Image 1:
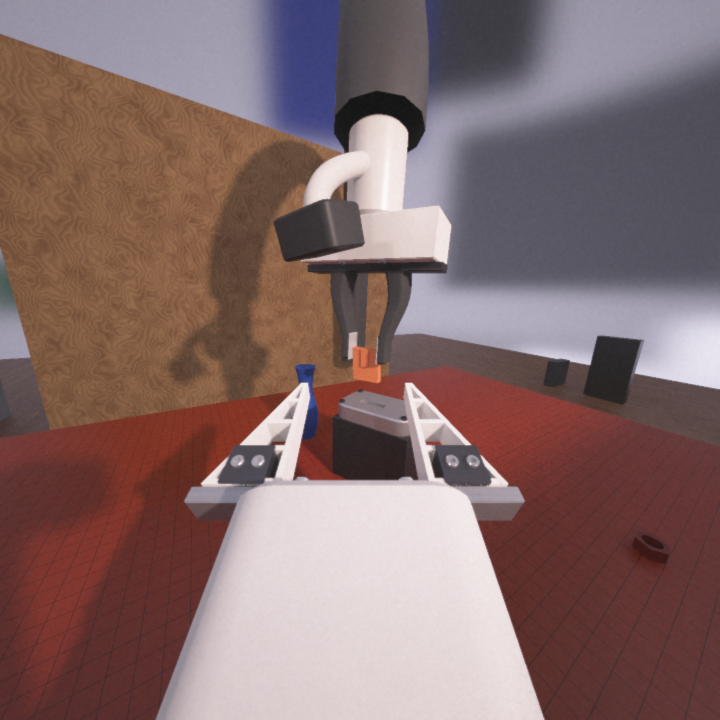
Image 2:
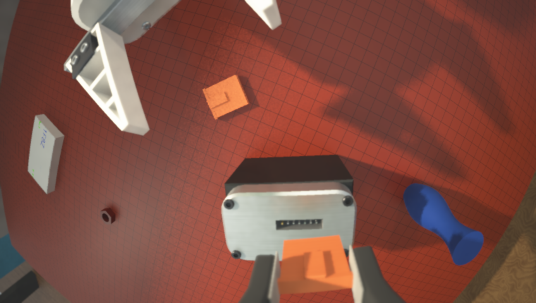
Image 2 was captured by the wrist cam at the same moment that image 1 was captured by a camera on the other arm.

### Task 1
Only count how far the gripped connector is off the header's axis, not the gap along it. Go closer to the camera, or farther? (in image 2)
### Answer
Farther.
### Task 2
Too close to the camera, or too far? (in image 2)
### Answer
Too close.
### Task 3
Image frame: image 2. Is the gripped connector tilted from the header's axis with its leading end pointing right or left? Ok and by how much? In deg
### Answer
Left, 0.5°
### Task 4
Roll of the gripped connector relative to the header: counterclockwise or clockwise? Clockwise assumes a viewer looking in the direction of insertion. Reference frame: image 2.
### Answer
Counterclockwise
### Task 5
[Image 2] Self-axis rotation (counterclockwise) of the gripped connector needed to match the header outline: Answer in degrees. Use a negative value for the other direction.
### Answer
-3.6
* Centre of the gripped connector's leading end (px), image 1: (366, 380)
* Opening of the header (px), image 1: (372, 403)
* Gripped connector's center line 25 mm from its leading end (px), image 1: (366, 352)
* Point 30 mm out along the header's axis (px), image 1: (374, 371)
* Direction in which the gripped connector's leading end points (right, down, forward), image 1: [0.00, 0.97, 0.26]
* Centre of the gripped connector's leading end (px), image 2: (311, 242)
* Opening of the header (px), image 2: (299, 224)
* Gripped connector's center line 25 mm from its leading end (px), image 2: (315, 279)
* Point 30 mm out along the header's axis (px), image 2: (299, 259)
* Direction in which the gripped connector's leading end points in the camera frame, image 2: [0.11, -0.19, 0.98]
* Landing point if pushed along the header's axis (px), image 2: (310, 219)
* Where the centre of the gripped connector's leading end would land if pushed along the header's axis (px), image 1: (365, 403)
